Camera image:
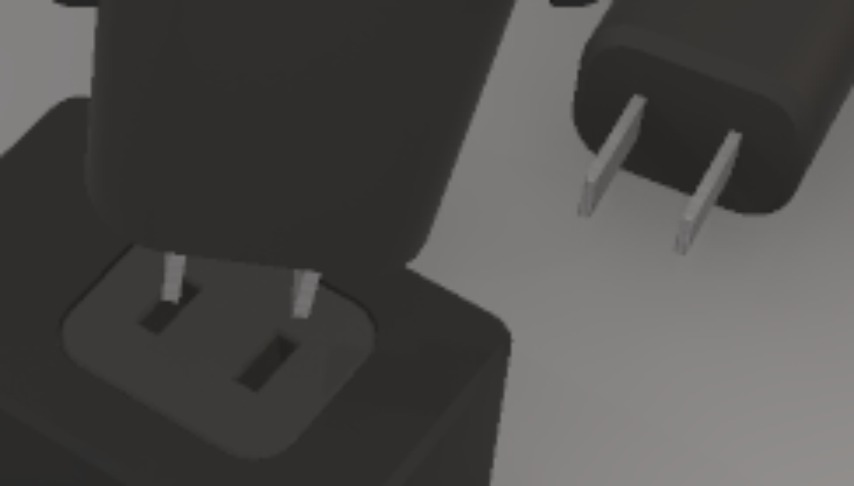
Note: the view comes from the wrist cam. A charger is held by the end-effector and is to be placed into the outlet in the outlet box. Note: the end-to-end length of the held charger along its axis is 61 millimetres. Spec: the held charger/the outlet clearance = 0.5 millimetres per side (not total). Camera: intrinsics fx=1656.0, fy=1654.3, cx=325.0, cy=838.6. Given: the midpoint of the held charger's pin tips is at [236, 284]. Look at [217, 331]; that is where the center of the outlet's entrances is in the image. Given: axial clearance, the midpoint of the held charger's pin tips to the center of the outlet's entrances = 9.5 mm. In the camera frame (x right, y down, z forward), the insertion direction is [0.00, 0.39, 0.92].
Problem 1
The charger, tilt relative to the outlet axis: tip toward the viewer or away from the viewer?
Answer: Away

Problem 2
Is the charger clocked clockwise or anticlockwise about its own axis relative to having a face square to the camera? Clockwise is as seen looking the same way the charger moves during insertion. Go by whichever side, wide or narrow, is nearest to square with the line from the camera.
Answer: Anticlockwise

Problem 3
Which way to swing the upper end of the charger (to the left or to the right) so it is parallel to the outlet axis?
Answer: Left

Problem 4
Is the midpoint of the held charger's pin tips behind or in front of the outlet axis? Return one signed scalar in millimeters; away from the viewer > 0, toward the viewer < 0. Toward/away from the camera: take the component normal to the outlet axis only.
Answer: -2.4

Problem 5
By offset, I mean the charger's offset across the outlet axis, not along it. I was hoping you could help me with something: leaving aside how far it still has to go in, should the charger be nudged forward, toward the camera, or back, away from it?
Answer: back

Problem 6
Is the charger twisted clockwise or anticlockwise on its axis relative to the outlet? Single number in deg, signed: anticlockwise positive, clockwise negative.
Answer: 35.2

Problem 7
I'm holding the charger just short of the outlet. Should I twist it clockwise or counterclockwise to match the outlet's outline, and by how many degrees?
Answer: Clockwise, 35.2 degrees.

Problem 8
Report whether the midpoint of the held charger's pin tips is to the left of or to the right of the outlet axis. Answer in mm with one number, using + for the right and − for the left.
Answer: 2.2

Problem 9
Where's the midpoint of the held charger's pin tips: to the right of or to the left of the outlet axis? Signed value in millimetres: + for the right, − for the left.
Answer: 2.2
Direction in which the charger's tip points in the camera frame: [-0.18, 0.31, 0.93]
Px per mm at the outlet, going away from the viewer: 7.7
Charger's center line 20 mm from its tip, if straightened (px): [224, 123]
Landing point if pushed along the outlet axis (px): [240, 348]
